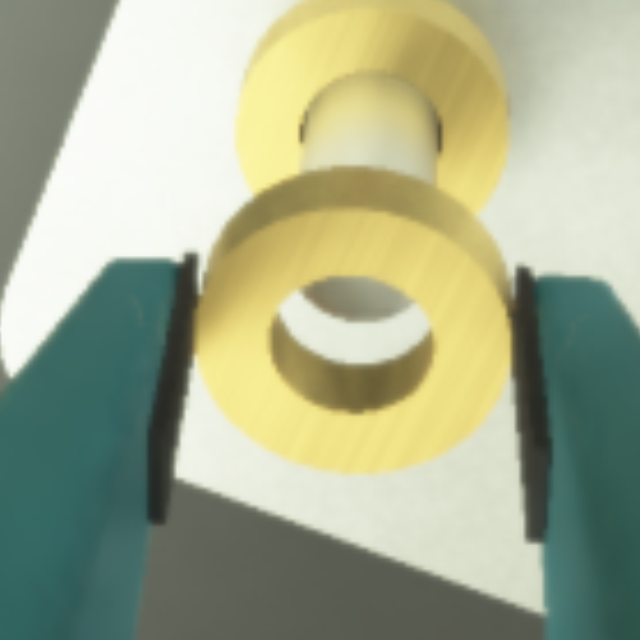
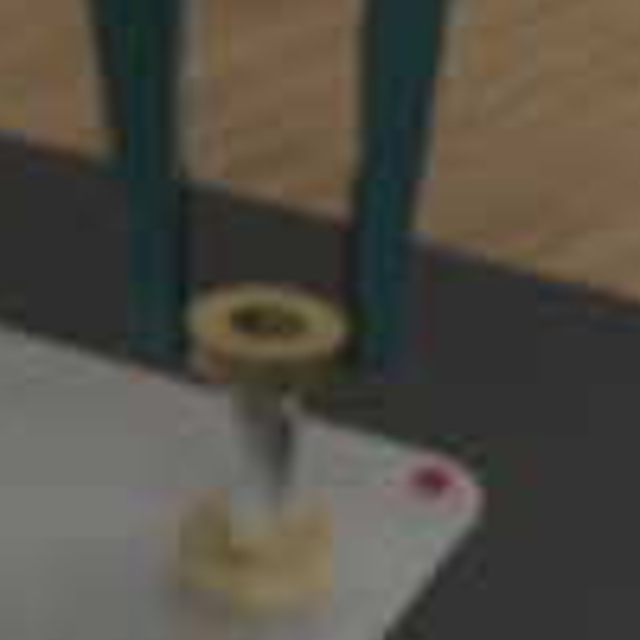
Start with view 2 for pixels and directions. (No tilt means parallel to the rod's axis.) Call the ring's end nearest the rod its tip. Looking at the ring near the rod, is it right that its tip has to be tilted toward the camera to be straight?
No

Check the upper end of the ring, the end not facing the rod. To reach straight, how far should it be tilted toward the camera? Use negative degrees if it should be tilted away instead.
5°

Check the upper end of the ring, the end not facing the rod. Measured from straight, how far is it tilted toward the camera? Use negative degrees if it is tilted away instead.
-5°
